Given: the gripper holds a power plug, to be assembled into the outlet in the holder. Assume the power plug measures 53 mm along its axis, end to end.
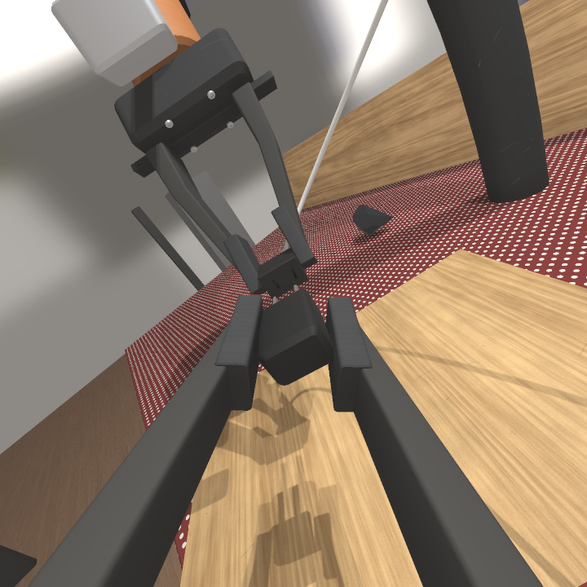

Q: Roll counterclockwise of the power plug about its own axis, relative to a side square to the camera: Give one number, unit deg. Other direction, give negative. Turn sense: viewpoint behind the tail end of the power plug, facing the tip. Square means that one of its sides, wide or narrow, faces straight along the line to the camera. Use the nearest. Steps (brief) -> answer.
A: Across its tip, its midline runs from [276, 301] to [299, 288]
Square to the camera, that would run from [274, 297] to [300, 292]
So it's rolled about 22° counterclockwise
Answer: 22
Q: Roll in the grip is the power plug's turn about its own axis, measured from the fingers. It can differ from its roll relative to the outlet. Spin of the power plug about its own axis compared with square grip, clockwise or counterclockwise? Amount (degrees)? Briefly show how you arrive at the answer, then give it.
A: Across its tip, its midline runs from [276, 301] to [299, 288]
Square in the fingers, that would run from [274, 295] to [300, 294]
So it's rolled about 31° counterclockwise
Answer: counterclockwise, 31°
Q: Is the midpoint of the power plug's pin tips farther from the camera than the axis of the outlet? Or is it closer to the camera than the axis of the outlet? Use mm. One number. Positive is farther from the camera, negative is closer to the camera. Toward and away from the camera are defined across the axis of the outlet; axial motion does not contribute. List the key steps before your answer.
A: Tip at [287, 295], outlet at [284, 278]
Gap along the axis ≈ 24.8 mm
Pushed straight in, it lands at [284, 277]
Its miss has a component of 1.3 px closer to the camera
Scale that way ≈ 1.5 px/mm
Offset = 1.3 / 1.5 = 0.9 mm
Answer: -0.9
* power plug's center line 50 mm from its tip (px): [297, 355]
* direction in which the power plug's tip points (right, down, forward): [-0.12, -0.41, 0.90]
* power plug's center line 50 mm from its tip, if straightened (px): [297, 355]
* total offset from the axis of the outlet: 0.9 mm
